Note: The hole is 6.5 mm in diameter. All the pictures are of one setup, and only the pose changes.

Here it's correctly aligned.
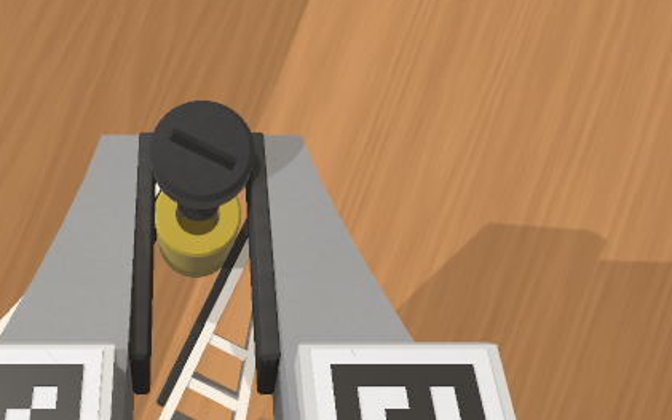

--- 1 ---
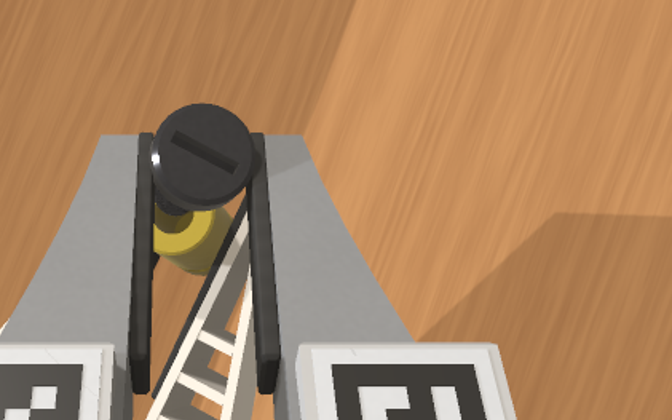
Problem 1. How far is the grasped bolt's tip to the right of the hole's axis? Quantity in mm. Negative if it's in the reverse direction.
3.2

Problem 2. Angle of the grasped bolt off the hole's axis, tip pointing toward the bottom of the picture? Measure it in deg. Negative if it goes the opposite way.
-3
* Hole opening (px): (173, 213)
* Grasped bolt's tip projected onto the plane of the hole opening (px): (193, 213)
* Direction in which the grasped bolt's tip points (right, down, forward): [-0.14, 0.18, 0.97]

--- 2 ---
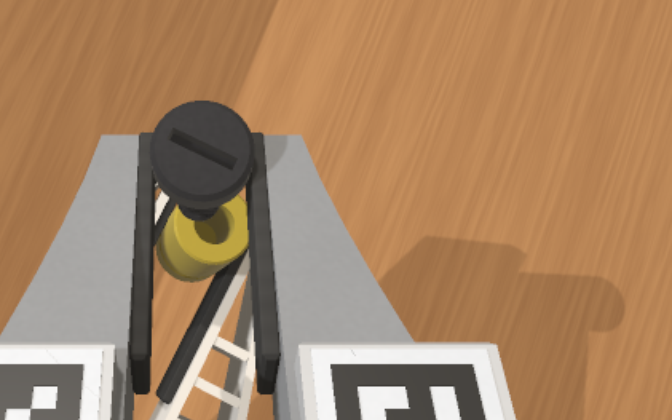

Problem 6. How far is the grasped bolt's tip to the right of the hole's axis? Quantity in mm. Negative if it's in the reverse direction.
-5.4

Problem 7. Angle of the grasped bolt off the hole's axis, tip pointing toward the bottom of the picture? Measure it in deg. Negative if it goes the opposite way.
0
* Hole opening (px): (214, 223)
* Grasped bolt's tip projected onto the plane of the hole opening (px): (180, 224)
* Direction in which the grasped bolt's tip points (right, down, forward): [0.00, 0.22, 0.97]

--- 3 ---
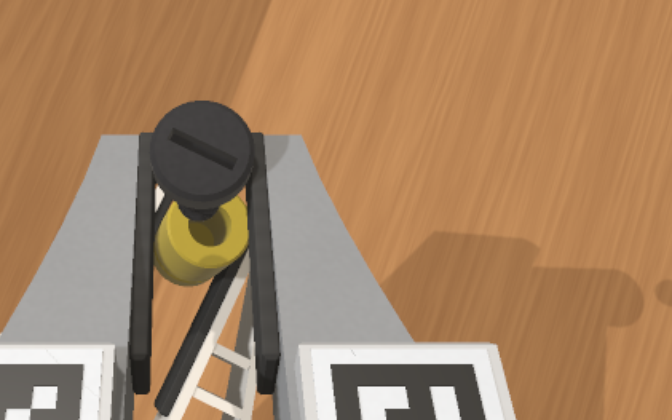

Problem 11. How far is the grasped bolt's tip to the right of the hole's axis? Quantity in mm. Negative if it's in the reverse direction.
-3.2

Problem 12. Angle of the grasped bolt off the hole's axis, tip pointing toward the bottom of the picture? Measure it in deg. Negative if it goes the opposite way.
0
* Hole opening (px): (210, 224)
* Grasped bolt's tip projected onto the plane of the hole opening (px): (188, 214)
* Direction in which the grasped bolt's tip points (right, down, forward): [0.00, 0.22, 0.97]

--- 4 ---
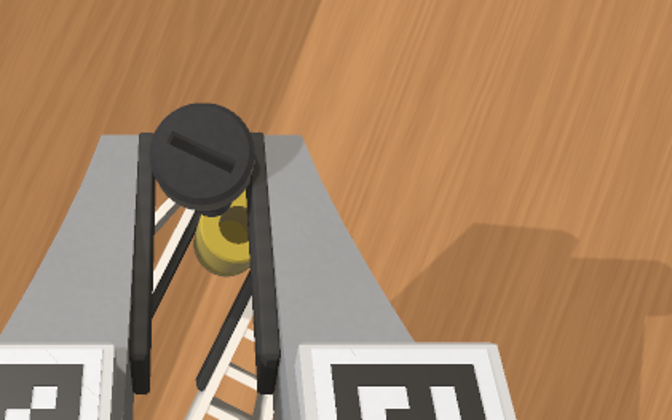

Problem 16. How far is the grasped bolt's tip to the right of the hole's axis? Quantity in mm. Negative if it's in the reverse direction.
-6.4

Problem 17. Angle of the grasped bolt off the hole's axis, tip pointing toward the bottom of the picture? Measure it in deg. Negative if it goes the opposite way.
0
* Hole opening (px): (238, 224)
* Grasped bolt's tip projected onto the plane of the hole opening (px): (200, 228)
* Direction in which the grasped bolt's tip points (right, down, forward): [0.07, 0.19, 0.98]

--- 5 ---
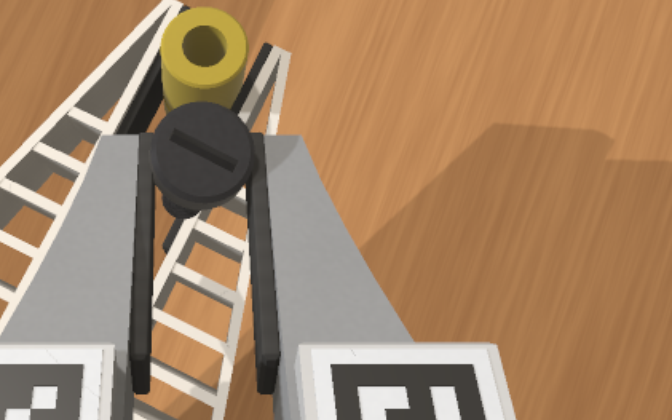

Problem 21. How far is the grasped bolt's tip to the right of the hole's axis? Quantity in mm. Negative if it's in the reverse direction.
-2.2

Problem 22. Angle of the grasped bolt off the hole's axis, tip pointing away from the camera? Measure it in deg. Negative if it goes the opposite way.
2
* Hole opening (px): (204, 46)
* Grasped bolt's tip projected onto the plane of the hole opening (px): (183, 200)
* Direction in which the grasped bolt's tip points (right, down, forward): [-0.09, 0.21, 0.97]

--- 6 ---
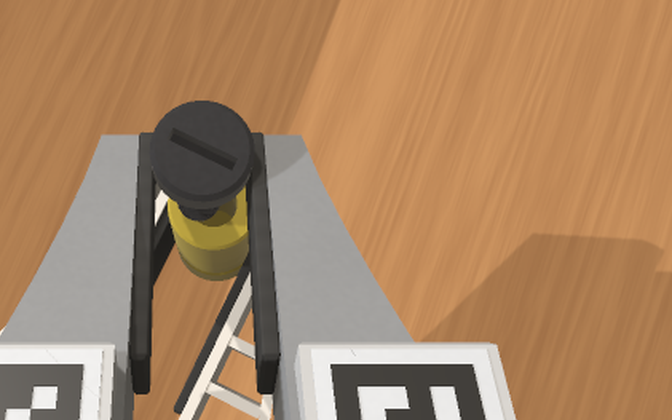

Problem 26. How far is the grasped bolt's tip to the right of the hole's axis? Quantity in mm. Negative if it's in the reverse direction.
-1.9

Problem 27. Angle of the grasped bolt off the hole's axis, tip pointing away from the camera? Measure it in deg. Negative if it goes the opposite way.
4
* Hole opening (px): (213, 204)
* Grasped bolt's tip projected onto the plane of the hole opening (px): (199, 202)
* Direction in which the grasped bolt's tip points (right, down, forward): [0.00, 0.22, 0.97]

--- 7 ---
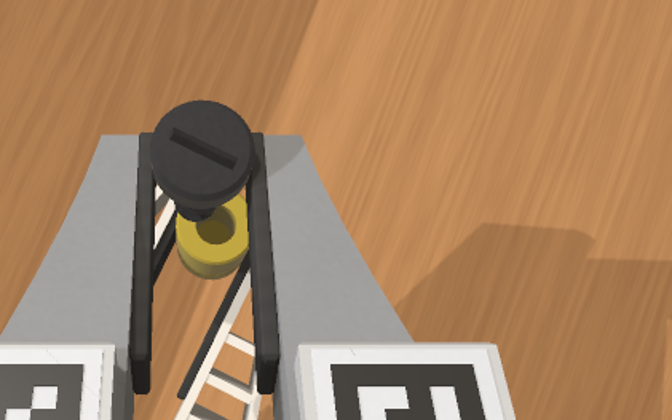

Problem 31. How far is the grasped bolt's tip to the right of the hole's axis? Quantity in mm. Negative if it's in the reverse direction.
-3.5

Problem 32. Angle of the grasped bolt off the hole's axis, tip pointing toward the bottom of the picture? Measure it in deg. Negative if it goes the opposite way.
2
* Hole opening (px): (216, 224)
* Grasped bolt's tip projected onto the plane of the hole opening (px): (193, 226)
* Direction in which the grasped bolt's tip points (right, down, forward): [-0.02, 0.23, 0.97]
